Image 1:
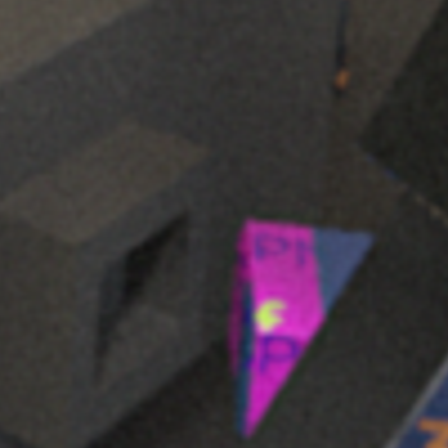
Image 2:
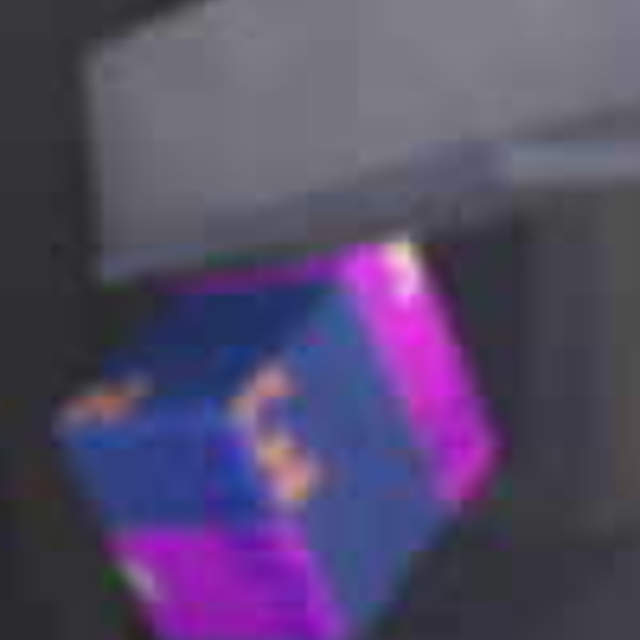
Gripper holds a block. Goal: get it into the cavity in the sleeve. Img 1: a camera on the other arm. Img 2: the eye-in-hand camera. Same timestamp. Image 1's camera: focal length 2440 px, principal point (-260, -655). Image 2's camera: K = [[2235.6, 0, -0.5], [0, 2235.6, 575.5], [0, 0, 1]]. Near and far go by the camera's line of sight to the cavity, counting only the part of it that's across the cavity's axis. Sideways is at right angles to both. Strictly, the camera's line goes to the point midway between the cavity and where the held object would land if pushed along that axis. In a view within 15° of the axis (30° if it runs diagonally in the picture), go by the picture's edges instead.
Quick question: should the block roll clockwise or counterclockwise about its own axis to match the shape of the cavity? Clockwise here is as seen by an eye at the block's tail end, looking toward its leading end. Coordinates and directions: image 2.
clockwise

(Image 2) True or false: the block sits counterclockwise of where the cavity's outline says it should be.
True.

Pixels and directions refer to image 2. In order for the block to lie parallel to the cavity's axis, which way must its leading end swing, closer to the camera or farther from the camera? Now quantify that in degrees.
1° farther

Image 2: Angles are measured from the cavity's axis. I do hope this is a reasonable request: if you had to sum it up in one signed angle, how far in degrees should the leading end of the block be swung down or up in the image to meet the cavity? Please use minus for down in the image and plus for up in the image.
-32°

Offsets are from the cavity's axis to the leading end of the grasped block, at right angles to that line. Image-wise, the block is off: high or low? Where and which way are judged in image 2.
Low

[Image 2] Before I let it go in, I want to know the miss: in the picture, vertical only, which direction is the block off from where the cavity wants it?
Down

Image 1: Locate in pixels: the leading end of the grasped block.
(238, 327)

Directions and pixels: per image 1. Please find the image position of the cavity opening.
(142, 300)

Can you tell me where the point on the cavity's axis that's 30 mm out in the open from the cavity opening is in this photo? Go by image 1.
(397, 410)

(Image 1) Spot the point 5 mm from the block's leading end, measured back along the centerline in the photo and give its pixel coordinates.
(286, 332)

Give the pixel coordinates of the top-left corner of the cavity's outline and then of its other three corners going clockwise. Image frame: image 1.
(100, 270), (190, 206), (181, 328), (91, 399)

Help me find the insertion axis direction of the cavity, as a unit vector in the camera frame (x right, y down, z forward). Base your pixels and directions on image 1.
[-0.76, -0.13, 0.63]

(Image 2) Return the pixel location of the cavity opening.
(433, 319)

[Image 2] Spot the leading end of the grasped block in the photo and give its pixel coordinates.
(362, 342)

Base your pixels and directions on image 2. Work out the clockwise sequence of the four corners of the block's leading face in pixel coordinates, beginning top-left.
(238, 244), (397, 221), (486, 440), (330, 450)

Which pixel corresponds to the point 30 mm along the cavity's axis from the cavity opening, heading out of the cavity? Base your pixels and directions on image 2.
(191, 319)

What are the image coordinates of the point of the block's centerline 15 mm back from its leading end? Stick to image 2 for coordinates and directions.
(254, 472)

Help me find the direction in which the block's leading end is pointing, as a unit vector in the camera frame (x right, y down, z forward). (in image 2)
[0.54, -0.61, 0.58]

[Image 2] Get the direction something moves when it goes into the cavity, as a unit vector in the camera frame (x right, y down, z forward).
[0.63, -0.09, 0.77]

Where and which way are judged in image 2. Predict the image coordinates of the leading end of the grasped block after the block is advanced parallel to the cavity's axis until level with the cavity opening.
(441, 340)

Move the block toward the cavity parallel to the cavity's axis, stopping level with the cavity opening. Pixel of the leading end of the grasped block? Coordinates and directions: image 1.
(149, 289)

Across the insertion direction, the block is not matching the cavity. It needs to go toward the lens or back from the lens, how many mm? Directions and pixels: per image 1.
Toward the lens, 1 mm.

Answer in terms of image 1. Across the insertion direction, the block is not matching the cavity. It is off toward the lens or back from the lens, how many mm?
Back from the lens, 1 mm.
